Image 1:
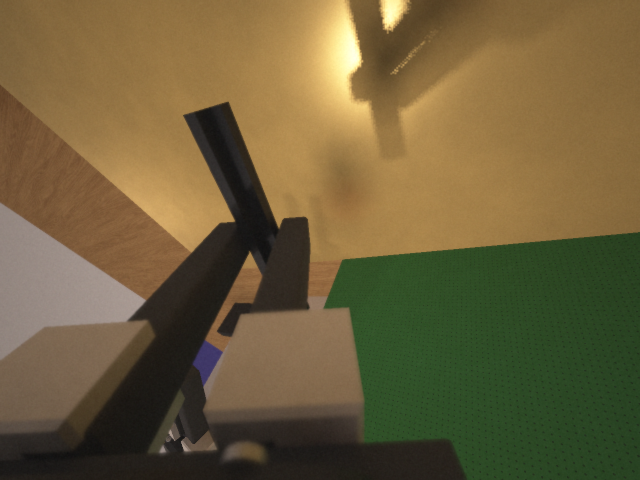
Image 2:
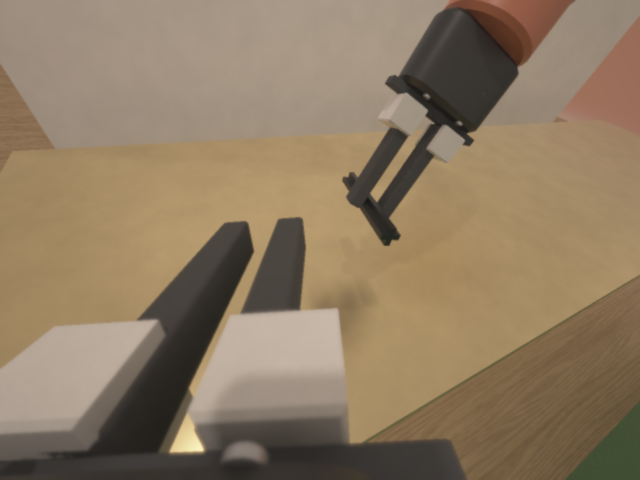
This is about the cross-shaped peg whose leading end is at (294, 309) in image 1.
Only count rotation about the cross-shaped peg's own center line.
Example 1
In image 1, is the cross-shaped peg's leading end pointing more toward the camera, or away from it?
away
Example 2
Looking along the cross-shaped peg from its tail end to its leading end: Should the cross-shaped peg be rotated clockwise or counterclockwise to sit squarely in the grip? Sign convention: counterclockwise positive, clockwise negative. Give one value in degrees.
+20.7
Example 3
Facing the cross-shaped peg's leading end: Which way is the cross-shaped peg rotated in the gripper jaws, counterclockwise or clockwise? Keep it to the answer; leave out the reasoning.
counterclockwise
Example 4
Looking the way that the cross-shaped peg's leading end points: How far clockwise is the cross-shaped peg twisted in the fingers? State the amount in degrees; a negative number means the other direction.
+20.7
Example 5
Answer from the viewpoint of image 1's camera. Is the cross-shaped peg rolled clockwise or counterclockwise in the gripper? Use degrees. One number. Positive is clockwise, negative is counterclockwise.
+20.7
